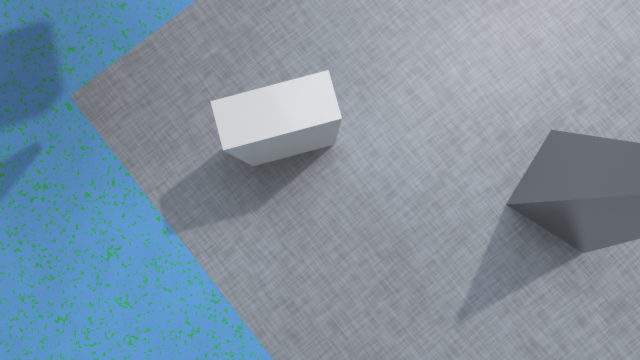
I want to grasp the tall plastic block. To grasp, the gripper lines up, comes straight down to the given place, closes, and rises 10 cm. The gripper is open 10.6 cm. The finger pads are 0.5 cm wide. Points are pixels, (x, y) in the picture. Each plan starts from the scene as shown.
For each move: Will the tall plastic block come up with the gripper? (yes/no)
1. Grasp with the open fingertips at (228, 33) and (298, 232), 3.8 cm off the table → yes
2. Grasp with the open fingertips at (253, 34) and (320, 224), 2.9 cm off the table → yes
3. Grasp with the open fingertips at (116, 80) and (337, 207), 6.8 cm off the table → no
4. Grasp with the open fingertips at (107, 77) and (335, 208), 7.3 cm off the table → no
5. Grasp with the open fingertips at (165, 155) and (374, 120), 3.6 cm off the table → yes
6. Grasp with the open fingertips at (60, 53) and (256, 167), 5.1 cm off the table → no
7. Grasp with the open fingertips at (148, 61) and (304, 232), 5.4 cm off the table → no
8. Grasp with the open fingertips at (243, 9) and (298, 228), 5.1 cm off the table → yes
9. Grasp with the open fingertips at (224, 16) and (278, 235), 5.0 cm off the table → yes
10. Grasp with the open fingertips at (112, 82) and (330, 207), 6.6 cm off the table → no
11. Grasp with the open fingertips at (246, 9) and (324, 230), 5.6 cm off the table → yes
